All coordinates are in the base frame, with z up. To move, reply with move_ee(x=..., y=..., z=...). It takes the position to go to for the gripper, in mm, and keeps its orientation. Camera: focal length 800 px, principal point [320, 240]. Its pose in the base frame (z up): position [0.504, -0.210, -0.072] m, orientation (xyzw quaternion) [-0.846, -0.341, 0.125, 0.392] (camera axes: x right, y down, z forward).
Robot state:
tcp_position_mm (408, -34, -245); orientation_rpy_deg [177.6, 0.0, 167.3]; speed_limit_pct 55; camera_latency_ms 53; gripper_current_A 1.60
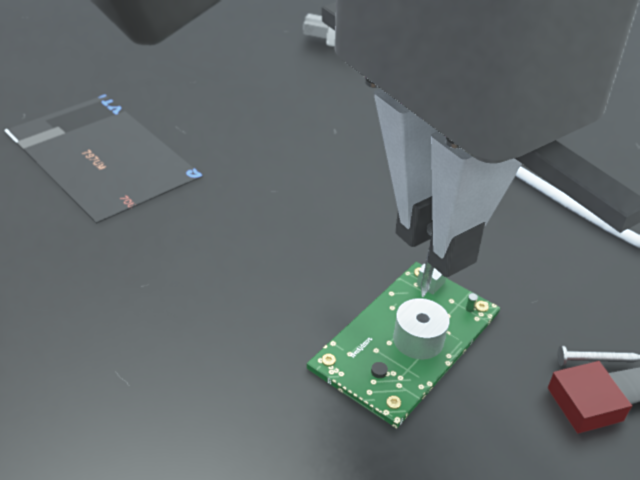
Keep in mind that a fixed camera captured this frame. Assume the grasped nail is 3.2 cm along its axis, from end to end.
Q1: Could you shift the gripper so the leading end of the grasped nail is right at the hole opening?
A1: move_ee(x=409, y=-33, z=-256)
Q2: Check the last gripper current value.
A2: 1.60 A
